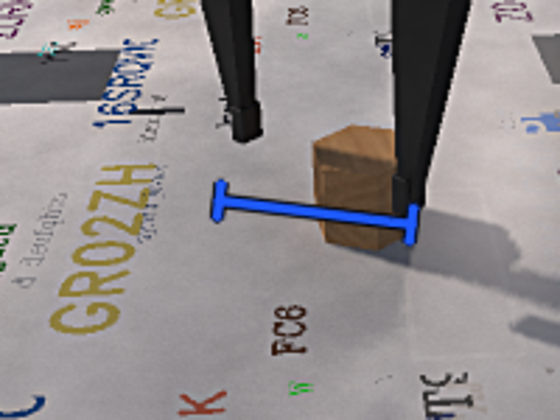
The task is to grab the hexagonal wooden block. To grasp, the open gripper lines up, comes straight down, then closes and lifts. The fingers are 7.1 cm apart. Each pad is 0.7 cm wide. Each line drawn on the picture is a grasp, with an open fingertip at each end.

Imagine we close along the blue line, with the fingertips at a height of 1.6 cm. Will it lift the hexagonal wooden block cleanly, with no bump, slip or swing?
No
